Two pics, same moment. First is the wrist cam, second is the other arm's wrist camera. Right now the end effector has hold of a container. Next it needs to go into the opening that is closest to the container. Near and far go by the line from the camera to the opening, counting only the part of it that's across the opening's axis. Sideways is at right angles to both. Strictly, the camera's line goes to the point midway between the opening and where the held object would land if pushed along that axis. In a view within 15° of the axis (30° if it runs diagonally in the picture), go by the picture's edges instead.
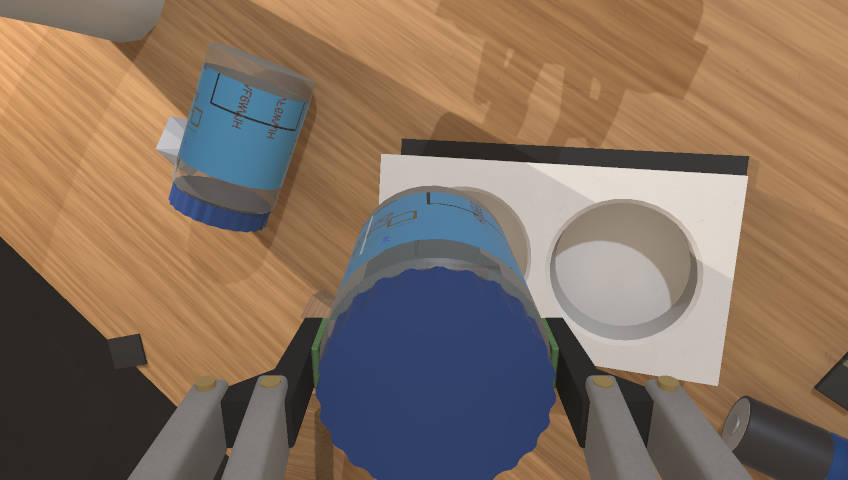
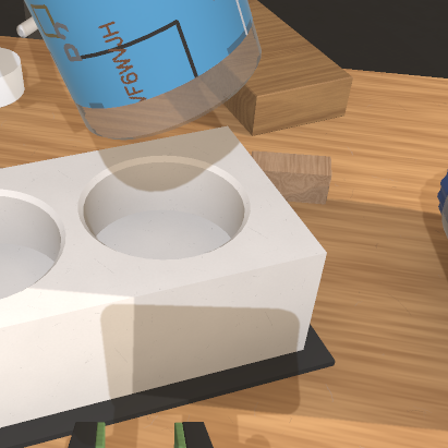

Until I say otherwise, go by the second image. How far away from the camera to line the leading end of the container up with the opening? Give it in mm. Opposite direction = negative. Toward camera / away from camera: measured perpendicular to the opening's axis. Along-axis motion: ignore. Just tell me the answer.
5.7
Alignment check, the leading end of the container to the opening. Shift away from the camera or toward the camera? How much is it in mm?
away, 5.7 mm
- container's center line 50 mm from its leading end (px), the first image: [433, 312]
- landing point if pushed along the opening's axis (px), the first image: [463, 243]
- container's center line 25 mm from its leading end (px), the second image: [144, 17]
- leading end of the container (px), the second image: [171, 88]
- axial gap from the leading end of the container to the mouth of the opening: 51.4 mm
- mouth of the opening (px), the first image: [462, 255]
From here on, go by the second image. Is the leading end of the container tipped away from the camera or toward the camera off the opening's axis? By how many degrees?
toward, 3°
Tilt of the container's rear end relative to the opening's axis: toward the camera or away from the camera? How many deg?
away, 3°
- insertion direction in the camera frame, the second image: [0.02, 0.69, 0.73]
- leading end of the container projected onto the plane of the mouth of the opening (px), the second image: [168, 212]
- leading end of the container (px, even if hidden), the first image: [431, 259]
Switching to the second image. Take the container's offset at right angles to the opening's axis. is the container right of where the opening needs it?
yes
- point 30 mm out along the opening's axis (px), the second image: [164, 136]
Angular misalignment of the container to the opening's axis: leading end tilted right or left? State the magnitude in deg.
right, 21°
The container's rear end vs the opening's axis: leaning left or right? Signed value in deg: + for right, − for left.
-21
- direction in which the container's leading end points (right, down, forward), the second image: [0.39, 0.68, 0.62]
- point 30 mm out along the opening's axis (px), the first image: [445, 265]
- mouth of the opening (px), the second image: [163, 203]
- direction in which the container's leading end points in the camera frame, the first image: [0.00, -0.32, 0.95]
